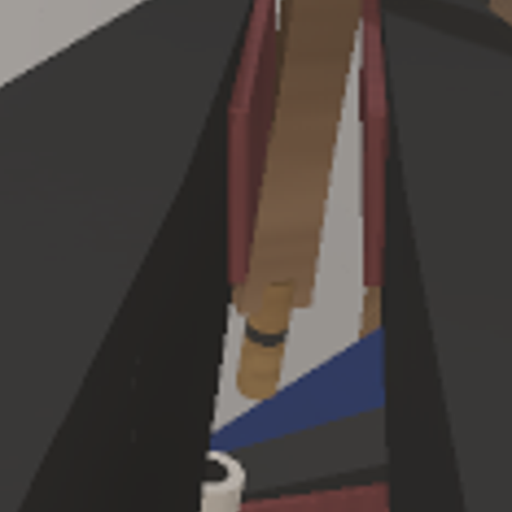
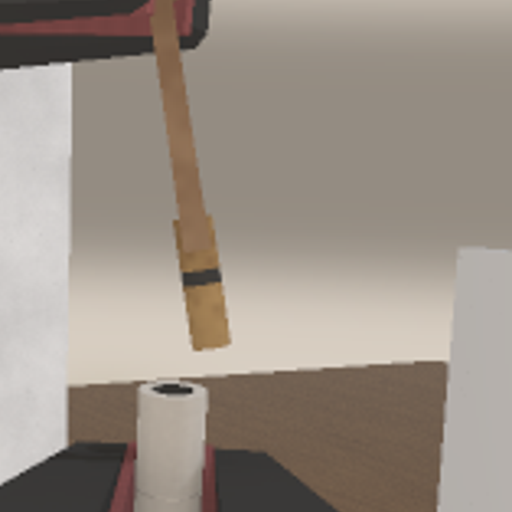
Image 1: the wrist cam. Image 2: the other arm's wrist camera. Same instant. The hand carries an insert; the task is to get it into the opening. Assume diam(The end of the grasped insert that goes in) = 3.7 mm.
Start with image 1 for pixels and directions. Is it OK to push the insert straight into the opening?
No. Tilt the insert's rear end 14° farther from the camera, pivoting on its tip. Move the insert 3.0 mm left and 5.2 mm closer to the camera. Then push it straight in.
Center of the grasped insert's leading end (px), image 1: (256, 386)
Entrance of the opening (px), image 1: (204, 470)
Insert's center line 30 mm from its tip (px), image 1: (307, 86)
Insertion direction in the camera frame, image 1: [-0.19, 0.97, 0.16]
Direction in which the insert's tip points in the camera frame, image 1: [-0.15, 0.91, 0.39]
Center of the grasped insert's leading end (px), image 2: (211, 347)
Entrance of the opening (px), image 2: (173, 389)
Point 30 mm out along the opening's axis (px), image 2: (188, 70)
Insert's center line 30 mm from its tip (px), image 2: (161, 14)
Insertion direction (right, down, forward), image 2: [-0.04, 0.96, 0.28]
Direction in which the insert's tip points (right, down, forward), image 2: [0.16, 0.98, 0.15]
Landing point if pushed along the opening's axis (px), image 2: (208, 405)
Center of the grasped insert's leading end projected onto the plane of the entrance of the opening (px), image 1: (244, 445)
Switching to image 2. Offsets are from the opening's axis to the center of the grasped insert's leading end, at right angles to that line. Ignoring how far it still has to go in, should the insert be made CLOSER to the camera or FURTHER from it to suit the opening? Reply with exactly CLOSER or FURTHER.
FURTHER
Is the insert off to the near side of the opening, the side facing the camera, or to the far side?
near
